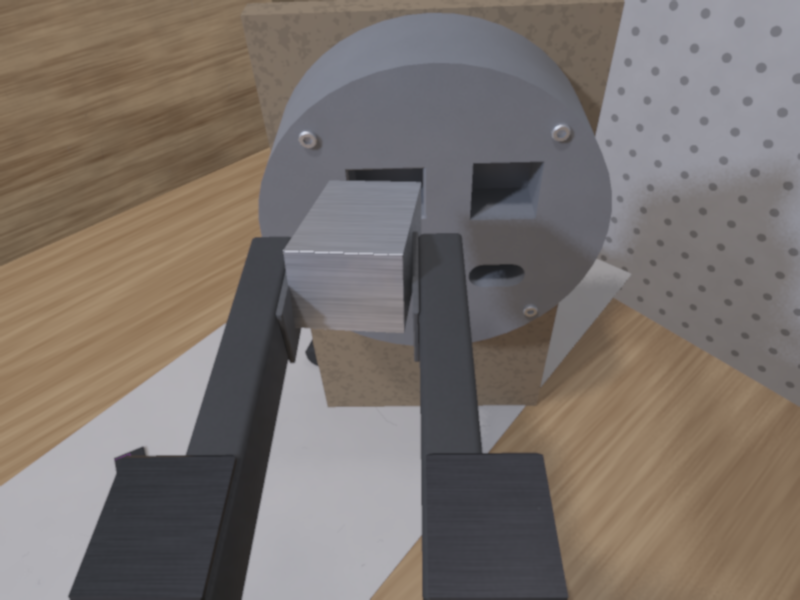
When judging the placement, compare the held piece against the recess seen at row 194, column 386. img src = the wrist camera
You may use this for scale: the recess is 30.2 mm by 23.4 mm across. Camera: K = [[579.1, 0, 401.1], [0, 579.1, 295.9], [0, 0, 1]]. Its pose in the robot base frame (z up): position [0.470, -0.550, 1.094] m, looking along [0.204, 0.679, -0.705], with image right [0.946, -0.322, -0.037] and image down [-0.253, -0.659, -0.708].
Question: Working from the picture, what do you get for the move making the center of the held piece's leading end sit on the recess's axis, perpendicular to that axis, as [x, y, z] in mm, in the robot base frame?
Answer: [0.7, -0.3, -23.2]
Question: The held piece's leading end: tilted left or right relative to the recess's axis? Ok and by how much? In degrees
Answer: right, 7 degrees
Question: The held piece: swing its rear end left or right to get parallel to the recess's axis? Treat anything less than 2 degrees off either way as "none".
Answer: right
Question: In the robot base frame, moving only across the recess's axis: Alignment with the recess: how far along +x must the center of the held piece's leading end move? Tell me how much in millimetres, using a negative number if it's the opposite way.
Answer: 0.7
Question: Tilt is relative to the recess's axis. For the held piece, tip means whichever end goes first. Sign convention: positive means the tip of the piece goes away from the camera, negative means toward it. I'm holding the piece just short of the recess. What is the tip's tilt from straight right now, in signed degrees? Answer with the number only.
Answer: 14
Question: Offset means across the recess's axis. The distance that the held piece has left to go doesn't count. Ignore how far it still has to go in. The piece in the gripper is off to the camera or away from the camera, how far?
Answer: To the camera, 22.9 mm.
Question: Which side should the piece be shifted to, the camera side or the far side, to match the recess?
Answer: The far side, 22.9 mm.
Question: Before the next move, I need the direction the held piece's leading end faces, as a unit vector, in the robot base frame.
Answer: [0.41, 0.88, -0.25]
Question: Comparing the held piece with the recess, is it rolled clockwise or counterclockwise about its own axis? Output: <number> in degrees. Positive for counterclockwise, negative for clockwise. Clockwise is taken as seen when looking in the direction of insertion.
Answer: 0
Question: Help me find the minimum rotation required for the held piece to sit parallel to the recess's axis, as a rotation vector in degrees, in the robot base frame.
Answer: [13, -5, 5]
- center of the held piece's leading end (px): (376, 214)
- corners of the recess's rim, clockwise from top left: (347, 171), (423, 169), (424, 216), (353, 218)
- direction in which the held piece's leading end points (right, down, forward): [0.12, -0.51, 0.85]
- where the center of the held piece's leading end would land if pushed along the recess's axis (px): (381, 144)
